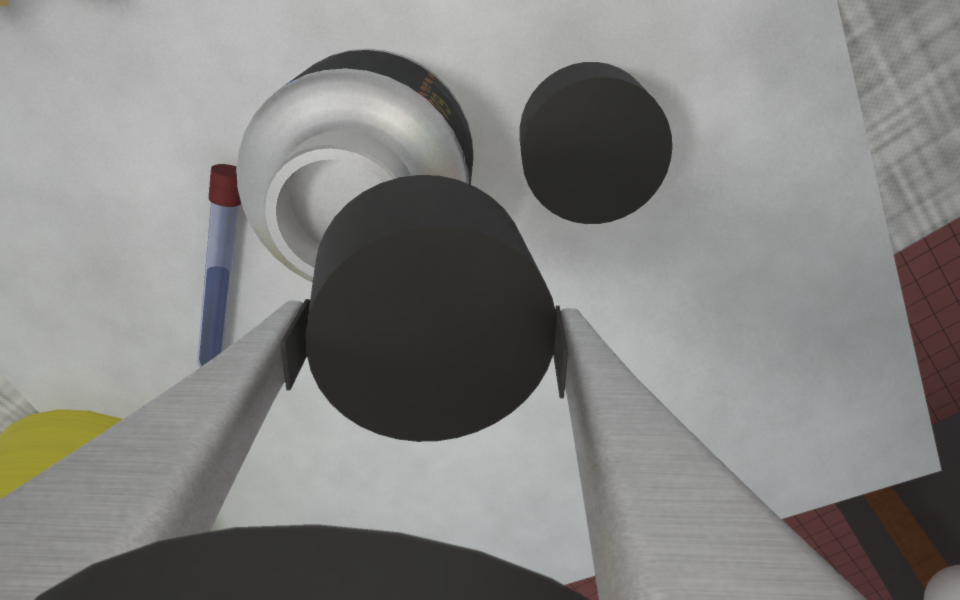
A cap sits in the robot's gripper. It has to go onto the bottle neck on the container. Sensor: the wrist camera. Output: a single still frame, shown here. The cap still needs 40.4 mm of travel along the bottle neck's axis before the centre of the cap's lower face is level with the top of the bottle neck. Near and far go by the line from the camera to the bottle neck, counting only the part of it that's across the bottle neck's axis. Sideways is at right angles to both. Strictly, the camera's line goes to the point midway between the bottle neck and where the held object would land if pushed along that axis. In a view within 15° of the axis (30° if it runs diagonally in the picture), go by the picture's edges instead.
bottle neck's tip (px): (337, 219)
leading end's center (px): (423, 276)
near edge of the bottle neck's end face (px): (360, 155)
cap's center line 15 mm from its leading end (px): (428, 308)
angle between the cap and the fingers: 10.3 deg
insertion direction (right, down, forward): [0.02, -0.47, 0.88]
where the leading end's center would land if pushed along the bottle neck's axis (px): (436, 212)
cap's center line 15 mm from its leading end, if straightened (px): (416, 307)
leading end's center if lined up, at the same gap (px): (301, 283)

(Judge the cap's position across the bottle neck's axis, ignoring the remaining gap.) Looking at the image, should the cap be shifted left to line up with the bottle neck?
Yes

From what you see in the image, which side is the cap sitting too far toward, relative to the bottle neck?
The right

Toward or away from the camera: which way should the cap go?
Away from the camera

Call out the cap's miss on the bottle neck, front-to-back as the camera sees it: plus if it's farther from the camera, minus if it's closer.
-13 mm

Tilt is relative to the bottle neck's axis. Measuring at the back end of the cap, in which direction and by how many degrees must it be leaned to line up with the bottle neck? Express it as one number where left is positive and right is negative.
+9.3°
